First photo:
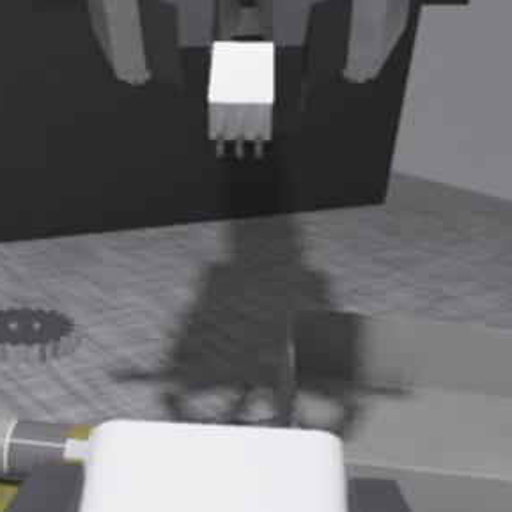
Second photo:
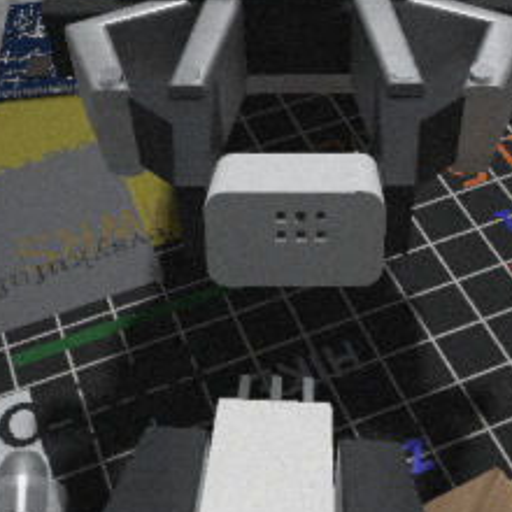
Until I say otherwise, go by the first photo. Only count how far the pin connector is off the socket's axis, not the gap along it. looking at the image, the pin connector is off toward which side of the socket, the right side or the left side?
the right side
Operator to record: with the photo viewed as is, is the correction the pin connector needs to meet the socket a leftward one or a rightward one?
Leftward
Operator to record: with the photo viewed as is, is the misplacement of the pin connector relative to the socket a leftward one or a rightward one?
Rightward
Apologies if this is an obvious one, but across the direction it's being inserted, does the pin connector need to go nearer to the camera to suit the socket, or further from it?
further
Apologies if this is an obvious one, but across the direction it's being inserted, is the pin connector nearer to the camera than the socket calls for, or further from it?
nearer
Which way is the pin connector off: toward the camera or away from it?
Toward the camera, 4.1 mm.
